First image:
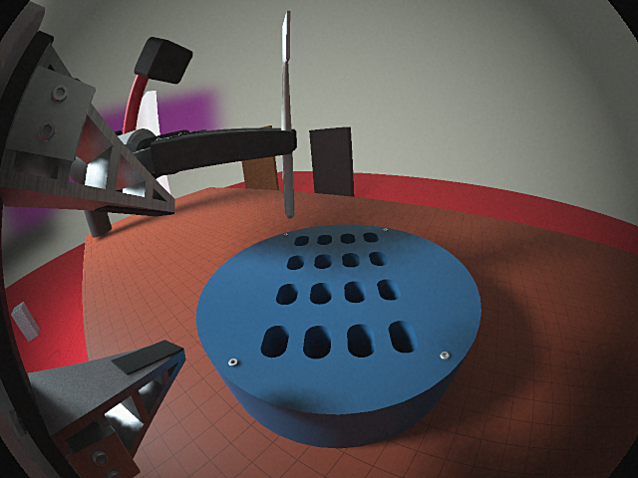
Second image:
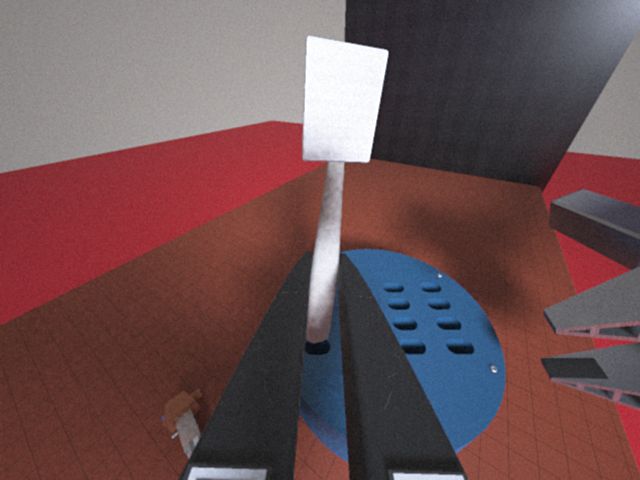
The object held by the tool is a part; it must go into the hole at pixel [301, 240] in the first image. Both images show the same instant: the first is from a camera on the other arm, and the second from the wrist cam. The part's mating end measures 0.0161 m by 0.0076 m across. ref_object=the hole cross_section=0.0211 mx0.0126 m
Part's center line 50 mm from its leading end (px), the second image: [323, 286]
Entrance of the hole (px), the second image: [317, 346]
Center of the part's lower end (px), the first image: [289, 216]
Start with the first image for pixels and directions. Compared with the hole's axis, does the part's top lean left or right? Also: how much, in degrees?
Right, 4°
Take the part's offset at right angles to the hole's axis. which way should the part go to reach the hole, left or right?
right
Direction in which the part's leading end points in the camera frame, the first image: [-0.01, 0.87, 0.50]
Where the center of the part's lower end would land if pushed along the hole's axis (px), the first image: [293, 241]
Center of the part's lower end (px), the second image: [317, 339]
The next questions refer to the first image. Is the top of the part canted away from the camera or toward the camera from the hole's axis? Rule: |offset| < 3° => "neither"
Toward
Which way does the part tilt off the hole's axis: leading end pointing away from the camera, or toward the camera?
Away
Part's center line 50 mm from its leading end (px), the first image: [287, 157]
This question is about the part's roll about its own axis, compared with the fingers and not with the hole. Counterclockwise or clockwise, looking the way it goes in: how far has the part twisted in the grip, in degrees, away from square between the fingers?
counterclockwise, 16 degrees
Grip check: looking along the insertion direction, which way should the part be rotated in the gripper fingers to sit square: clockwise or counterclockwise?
Clockwise
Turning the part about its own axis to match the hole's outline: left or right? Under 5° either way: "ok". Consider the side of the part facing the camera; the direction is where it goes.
Left
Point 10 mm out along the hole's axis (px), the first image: [300, 230]
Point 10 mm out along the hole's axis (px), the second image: [316, 339]
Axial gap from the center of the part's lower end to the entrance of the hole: 23.7 mm
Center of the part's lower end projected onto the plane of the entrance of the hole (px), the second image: [318, 356]
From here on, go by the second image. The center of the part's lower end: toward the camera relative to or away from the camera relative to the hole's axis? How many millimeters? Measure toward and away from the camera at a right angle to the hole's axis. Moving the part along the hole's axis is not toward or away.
Toward, 7.6 mm
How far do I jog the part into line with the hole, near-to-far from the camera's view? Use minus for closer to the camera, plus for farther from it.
+7.6 mm
